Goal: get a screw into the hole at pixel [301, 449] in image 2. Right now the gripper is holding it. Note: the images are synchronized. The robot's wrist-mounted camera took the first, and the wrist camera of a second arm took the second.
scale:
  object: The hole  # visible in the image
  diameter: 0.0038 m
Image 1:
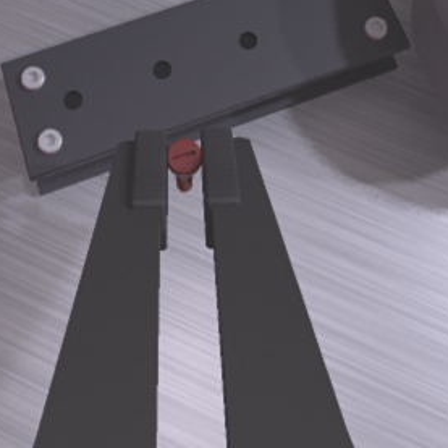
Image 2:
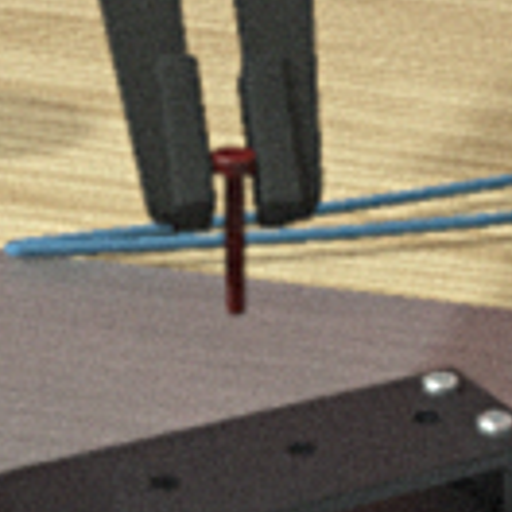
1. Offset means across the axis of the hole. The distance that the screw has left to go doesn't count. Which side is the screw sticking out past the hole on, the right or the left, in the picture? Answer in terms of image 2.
left
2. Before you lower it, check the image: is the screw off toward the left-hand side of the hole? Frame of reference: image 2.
Yes
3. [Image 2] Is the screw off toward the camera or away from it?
away
